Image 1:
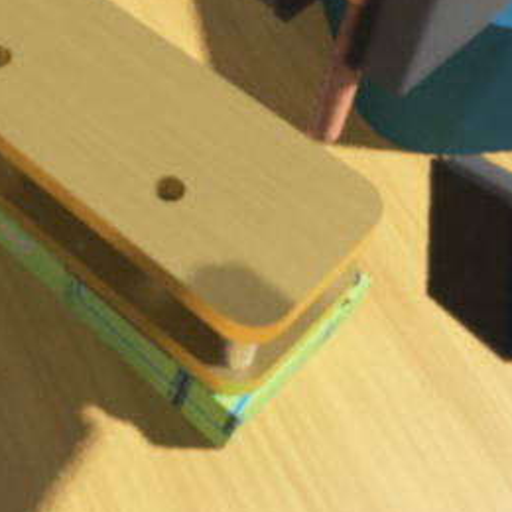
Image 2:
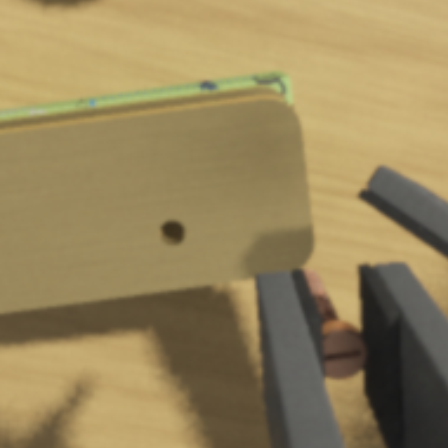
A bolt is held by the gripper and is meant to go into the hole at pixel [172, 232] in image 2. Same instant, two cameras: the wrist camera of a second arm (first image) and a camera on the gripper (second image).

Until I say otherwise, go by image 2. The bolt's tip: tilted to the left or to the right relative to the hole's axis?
Left
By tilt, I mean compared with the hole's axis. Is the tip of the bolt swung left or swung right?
It's swung left.
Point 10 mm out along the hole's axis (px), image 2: (171, 245)
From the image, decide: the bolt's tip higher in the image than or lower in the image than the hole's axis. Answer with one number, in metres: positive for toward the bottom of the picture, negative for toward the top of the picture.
-0.001
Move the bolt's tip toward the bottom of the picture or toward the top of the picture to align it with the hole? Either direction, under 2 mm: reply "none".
none
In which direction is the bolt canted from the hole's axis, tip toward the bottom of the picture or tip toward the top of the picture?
Up
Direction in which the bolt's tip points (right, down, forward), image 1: [0.05, 0.52, 0.85]
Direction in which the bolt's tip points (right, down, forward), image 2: [-0.10, -0.30, 0.95]
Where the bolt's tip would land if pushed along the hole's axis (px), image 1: (276, 281)
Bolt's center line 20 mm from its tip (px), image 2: (327, 324)
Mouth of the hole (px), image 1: (169, 188)
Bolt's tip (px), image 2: (307, 279)
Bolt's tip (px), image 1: (323, 130)
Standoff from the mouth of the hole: 0.039 m
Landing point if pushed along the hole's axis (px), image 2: (288, 224)
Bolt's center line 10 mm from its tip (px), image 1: (339, 83)
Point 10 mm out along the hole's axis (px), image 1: (174, 153)
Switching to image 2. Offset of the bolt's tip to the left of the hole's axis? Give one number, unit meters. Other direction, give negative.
-0.023
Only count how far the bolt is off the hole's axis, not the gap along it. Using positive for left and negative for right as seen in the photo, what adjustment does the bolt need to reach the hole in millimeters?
+23 mm
